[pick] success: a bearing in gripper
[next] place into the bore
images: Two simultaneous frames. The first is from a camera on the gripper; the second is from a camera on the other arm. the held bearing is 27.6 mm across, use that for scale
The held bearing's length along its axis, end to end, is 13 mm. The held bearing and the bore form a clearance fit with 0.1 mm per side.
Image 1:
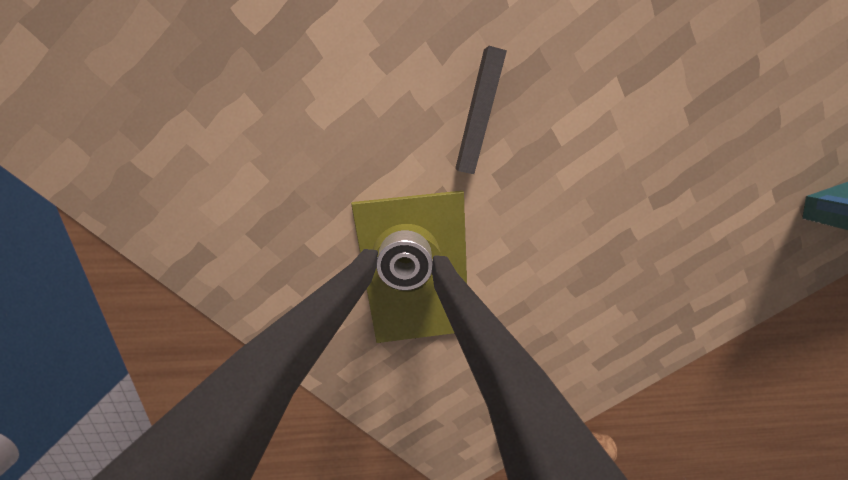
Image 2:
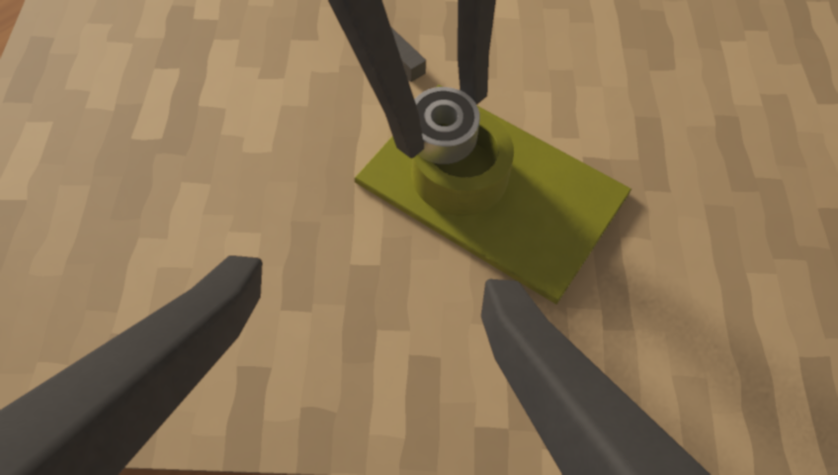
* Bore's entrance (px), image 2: [463, 148]
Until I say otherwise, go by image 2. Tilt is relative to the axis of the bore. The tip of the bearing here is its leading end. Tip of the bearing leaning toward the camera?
No
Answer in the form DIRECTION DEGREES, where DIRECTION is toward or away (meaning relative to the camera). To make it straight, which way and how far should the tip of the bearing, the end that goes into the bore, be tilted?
toward 4
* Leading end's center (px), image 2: [442, 134]
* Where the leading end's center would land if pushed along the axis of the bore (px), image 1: [405, 253]
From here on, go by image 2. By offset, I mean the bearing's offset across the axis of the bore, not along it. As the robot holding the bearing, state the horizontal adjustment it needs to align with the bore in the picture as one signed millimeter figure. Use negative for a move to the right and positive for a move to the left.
-8.8 mm
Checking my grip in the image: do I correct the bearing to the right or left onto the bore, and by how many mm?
Right, 8.8 mm
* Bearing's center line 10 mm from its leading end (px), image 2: [443, 119]
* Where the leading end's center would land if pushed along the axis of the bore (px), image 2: [442, 136]
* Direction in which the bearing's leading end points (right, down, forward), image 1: [-0.03, -0.41, 0.91]
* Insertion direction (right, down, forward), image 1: [-0.09, -0.37, 0.92]
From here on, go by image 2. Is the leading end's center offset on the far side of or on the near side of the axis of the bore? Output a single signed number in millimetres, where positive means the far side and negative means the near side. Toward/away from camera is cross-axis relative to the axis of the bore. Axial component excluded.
4.6
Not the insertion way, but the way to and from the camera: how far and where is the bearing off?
4.6 mm too far from the camera
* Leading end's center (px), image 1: [405, 254]
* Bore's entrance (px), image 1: [407, 269]
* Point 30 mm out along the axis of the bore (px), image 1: [409, 300]
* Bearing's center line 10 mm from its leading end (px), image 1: [404, 263]
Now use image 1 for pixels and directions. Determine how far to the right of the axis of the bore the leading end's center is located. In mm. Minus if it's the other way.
-0.4
